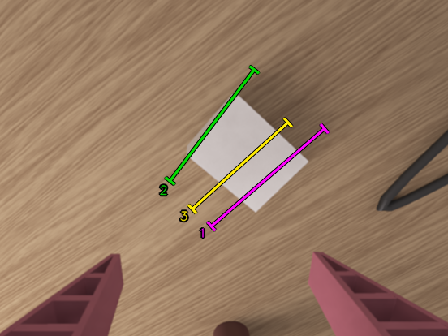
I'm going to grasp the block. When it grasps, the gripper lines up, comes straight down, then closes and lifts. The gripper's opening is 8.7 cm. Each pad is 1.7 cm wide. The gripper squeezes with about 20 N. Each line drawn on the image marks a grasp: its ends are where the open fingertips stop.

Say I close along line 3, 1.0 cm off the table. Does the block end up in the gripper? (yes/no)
yes
